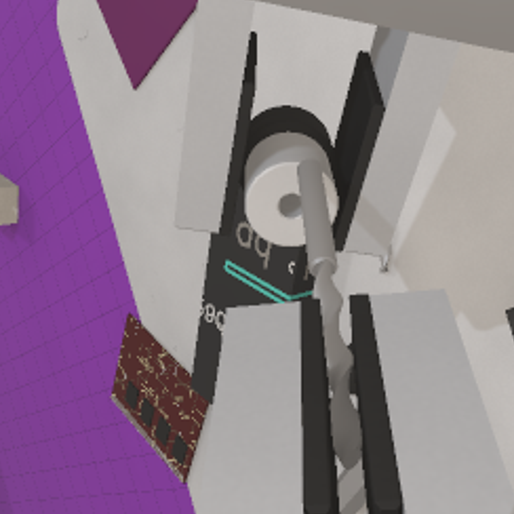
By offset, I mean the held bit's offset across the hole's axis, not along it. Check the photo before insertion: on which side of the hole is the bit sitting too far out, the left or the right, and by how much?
The right, 3.9 mm

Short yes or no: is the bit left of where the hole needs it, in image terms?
No

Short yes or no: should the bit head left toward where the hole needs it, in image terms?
Yes

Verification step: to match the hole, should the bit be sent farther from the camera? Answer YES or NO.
YES

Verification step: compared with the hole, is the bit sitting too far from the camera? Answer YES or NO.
NO

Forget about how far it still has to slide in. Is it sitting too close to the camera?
Yes

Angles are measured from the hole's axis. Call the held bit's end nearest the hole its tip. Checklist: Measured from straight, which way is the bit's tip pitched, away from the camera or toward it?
The tip is pitched 12° toward the camera.

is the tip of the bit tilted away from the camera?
no
